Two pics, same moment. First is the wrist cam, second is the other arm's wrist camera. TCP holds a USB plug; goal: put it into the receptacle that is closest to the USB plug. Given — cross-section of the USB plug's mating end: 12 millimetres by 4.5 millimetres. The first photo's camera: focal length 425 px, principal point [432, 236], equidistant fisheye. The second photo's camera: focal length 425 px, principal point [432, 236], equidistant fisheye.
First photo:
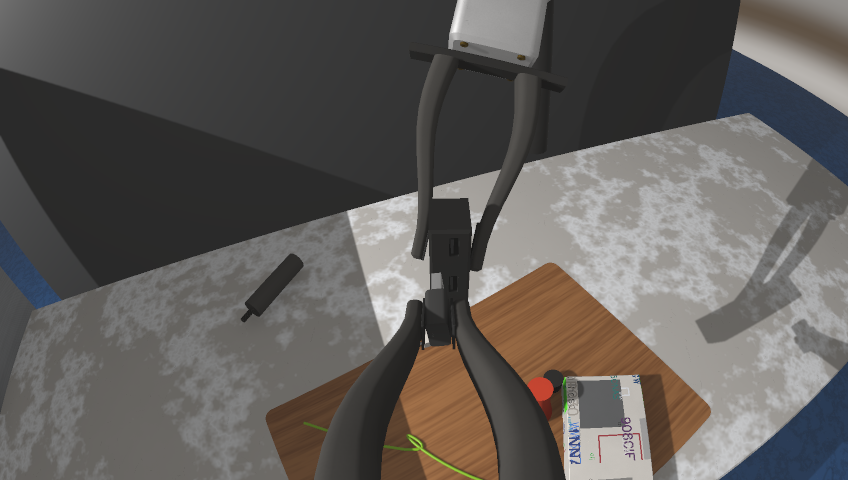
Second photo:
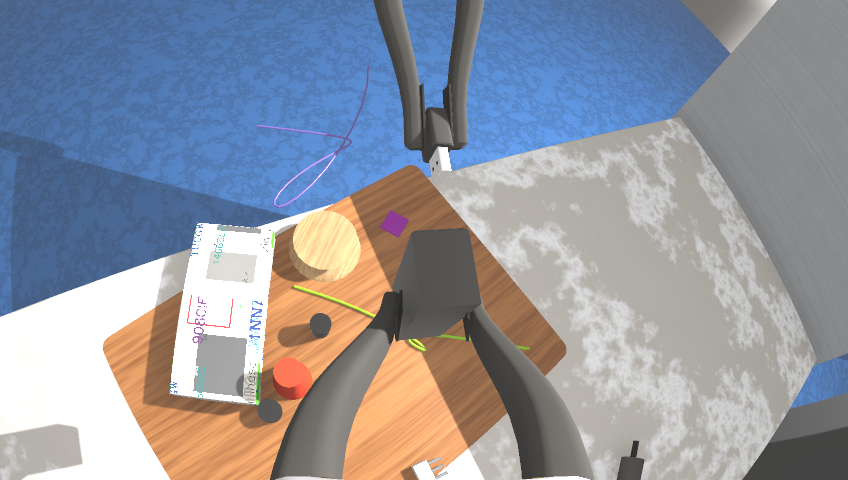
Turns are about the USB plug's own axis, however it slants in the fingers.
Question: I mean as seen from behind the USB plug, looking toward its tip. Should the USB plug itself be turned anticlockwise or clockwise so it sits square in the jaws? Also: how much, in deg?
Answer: Clockwise, 8 degrees
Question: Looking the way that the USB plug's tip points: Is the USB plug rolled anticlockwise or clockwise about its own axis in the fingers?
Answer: Anticlockwise
